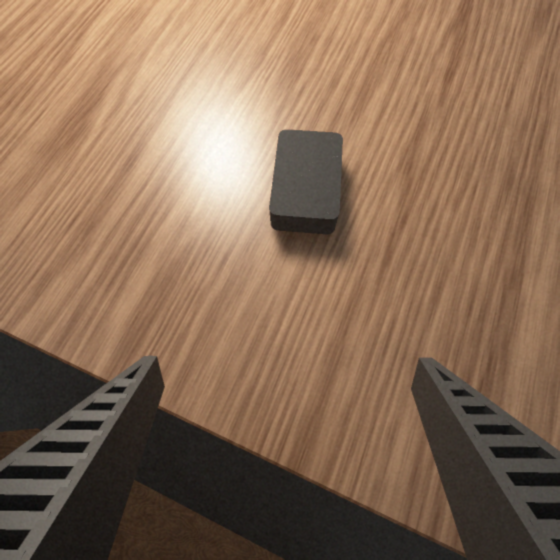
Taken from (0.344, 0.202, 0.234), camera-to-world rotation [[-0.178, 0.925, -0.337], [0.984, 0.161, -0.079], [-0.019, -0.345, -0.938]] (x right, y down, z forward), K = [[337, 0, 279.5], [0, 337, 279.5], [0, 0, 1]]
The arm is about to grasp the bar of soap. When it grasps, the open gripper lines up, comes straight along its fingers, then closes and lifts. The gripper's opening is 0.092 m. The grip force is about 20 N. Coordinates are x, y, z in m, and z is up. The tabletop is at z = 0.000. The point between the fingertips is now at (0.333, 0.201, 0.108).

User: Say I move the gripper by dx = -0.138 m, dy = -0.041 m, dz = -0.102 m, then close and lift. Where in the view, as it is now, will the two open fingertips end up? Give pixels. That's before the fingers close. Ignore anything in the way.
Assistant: (208, 197) and (324, 196)

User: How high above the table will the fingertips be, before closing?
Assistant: 0.006 m

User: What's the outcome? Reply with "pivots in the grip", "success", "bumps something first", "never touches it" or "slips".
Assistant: bumps something first
